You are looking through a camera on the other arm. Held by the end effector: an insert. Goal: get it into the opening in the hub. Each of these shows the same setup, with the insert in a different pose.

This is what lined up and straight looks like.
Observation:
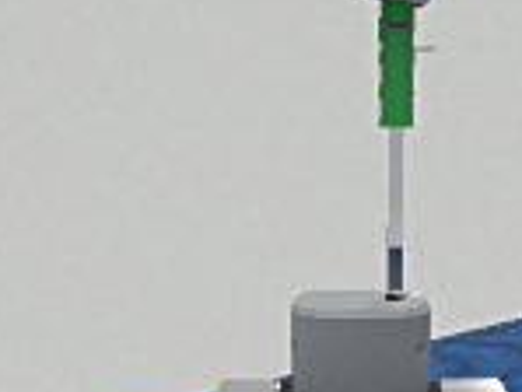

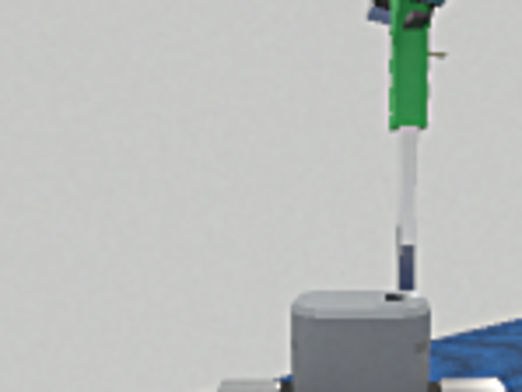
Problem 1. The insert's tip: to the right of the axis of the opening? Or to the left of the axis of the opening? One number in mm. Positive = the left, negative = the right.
-2
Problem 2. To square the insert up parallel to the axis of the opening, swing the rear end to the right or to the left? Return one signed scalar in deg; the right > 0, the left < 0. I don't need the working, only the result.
0
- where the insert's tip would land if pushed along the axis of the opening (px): (405, 299)

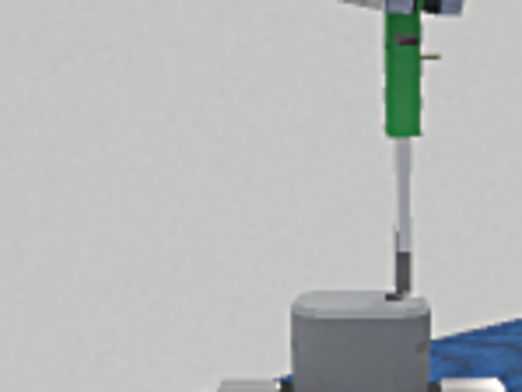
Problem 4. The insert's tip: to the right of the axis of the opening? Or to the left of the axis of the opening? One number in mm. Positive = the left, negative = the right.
-1
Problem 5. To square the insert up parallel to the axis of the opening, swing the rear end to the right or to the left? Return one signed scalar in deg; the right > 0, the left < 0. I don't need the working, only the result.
1
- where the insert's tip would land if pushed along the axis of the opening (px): (402, 291)

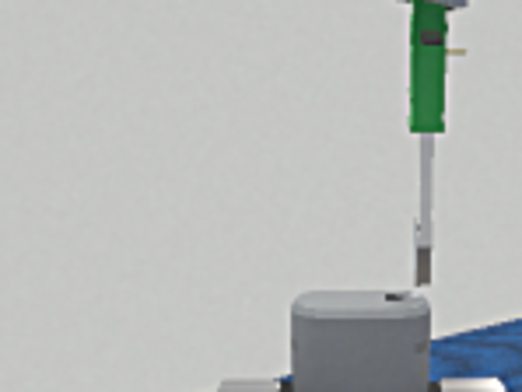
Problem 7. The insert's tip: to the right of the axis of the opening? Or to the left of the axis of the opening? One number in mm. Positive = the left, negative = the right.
-5
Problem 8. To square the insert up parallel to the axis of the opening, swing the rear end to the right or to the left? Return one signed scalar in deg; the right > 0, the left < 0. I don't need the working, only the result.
0
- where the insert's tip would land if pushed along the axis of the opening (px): (422, 289)

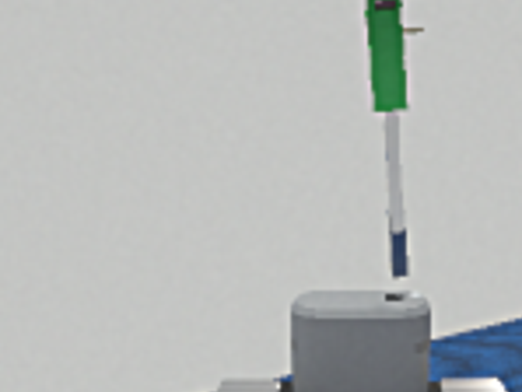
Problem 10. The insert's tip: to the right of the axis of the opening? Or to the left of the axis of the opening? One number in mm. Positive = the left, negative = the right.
-1
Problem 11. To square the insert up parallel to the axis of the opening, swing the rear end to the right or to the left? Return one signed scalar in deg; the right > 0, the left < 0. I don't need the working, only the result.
4
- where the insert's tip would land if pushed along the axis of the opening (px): (399, 298)

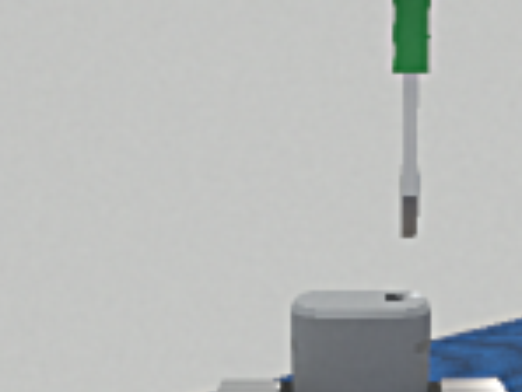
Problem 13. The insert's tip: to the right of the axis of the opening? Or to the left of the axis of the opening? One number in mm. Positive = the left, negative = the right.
-2
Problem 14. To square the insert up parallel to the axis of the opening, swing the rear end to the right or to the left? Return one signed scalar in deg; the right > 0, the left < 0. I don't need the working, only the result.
0
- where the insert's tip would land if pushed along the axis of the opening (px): (408, 299)

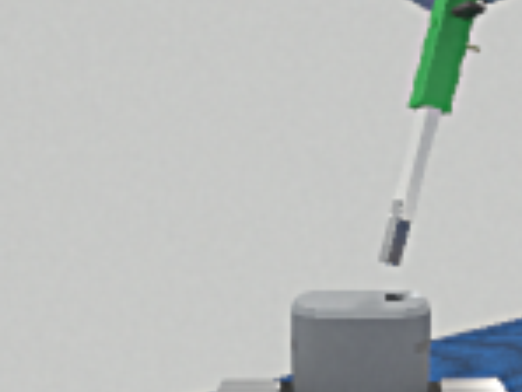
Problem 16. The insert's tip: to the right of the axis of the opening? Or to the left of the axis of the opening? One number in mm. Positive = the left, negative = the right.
1
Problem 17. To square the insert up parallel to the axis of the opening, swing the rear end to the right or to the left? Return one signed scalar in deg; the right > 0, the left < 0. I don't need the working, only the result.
-14
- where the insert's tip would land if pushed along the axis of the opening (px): (389, 292)

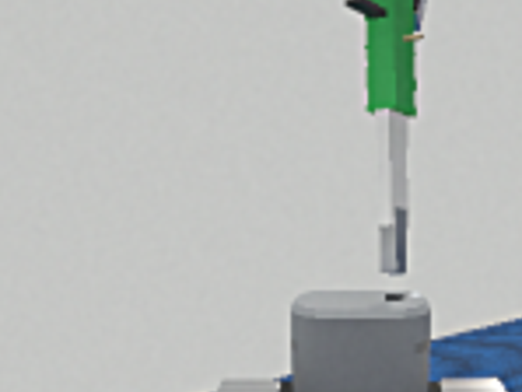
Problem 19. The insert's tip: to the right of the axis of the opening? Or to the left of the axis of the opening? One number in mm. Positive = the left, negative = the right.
0
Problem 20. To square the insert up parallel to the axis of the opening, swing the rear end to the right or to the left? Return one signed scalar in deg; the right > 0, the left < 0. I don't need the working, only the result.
1
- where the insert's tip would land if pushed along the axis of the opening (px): (394, 297)
